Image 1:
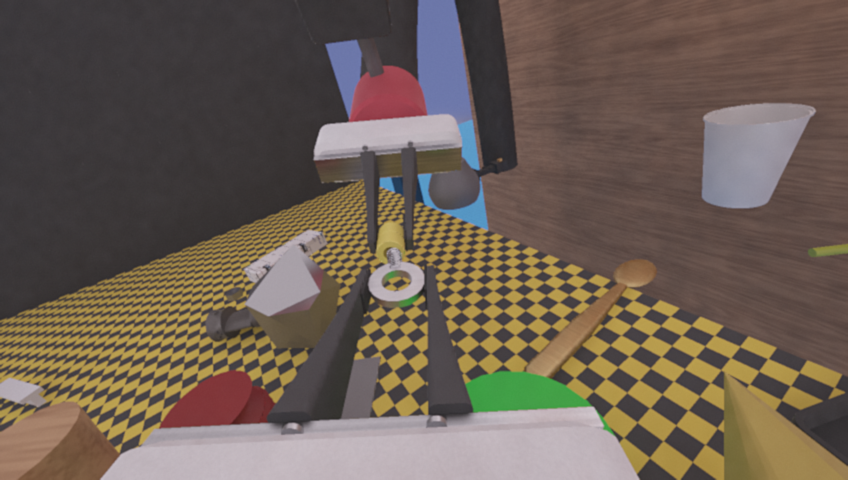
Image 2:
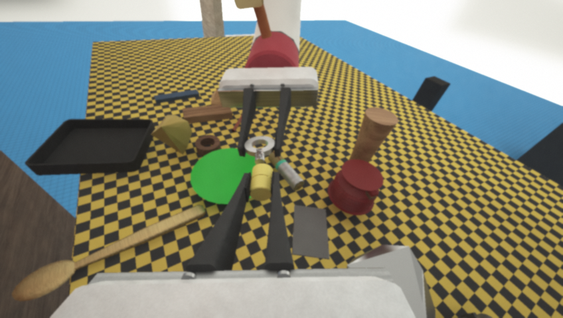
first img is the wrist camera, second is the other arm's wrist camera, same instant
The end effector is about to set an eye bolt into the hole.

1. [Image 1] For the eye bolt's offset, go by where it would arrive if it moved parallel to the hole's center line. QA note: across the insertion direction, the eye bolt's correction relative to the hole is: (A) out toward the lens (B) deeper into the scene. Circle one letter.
B
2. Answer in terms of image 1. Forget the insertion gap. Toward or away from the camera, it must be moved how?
Away from the camera
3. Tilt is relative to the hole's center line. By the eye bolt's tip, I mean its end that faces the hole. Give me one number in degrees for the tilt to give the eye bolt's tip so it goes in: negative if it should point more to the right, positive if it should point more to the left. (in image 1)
-5°
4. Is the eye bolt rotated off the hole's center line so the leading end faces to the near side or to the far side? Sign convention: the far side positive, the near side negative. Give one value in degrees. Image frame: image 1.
-6
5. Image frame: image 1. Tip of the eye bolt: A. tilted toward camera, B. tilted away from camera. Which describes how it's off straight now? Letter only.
A
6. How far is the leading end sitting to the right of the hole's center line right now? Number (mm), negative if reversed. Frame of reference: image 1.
1.9
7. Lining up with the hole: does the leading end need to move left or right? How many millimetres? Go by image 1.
left, 1.9 mm
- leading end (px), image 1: (394, 253)
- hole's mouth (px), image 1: (390, 253)
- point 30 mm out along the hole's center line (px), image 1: (388, 285)
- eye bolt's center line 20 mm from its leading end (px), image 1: (396, 278)
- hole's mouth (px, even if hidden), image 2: (262, 170)
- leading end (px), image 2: (259, 162)
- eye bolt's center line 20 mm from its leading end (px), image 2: (259, 148)
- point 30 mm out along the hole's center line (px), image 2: (264, 146)
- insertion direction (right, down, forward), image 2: [0.00, 0.68, -0.73]
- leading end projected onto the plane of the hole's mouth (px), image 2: (259, 167)
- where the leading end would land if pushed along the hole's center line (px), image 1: (394, 247)
